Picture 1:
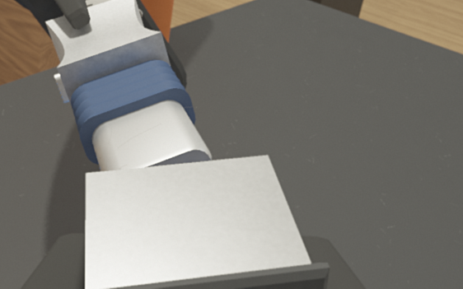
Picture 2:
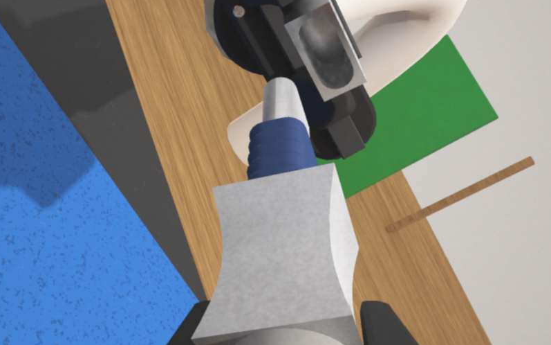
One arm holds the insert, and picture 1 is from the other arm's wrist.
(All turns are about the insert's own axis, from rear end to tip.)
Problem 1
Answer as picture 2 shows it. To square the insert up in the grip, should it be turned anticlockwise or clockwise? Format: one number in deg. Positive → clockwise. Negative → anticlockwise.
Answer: 16

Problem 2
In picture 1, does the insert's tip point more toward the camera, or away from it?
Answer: toward

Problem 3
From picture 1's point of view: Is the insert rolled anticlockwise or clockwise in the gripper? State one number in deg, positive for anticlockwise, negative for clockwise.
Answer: -16
